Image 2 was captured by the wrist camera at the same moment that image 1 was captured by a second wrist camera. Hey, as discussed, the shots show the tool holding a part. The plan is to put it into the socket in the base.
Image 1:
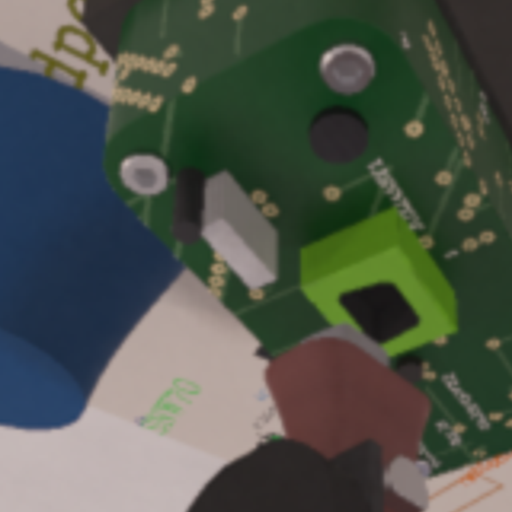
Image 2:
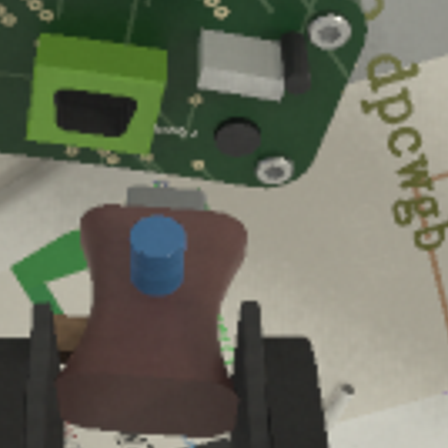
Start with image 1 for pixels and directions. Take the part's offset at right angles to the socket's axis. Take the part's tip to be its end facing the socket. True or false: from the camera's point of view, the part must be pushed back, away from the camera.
True

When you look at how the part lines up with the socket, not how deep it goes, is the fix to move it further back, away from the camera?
Yes

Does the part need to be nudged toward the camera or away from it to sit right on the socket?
Away from it

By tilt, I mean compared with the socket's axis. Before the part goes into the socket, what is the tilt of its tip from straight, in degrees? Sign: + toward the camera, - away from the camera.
+3°

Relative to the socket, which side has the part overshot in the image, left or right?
Left

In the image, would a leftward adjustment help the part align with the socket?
No

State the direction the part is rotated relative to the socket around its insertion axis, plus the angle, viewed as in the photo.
counterclockwise, 10°

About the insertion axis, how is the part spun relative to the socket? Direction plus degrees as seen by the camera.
CCW 10°

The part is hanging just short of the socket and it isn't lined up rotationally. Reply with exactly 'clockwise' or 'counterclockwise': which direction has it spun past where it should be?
counterclockwise
